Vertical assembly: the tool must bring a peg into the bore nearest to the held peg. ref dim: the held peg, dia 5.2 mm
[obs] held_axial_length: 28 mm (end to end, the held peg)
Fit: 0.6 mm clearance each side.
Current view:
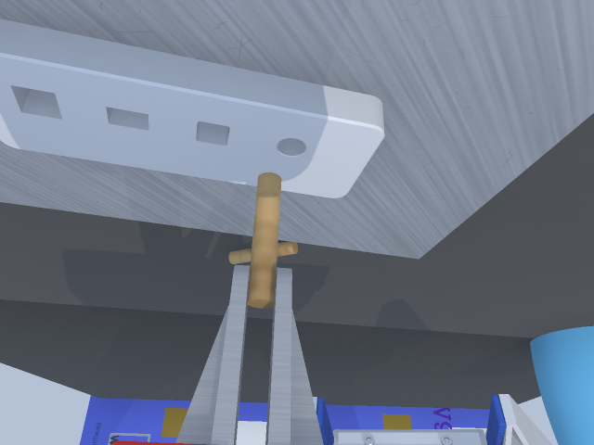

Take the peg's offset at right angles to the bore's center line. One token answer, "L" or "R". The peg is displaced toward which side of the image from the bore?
L
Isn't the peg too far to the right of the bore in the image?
No
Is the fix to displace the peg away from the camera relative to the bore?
No
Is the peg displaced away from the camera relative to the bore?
Yes
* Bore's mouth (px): [291, 147]
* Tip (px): [269, 179]
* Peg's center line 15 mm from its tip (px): [265, 240]
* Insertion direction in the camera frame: [0.03, -0.88, 0.47]
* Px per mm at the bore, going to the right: 4.5
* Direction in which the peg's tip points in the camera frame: [0.03, -0.88, 0.47]
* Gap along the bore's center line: 6.8 mm
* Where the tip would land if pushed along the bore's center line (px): [271, 153]
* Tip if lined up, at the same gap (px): [290, 173]
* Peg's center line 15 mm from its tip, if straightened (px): [265, 240]
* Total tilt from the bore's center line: 0°
